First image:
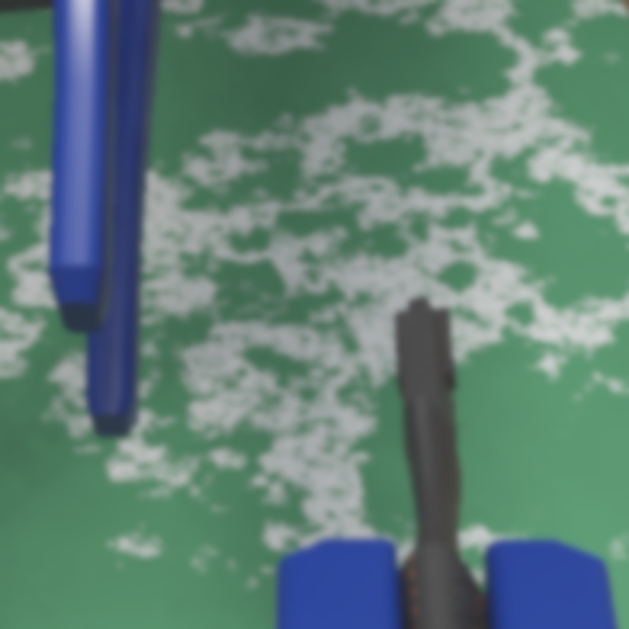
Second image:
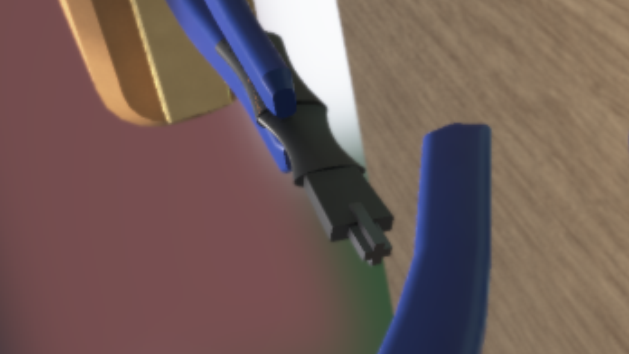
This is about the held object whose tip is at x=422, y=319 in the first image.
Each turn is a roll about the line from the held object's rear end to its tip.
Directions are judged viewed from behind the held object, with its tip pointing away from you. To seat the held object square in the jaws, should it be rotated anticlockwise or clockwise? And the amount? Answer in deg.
14 deg clockwise
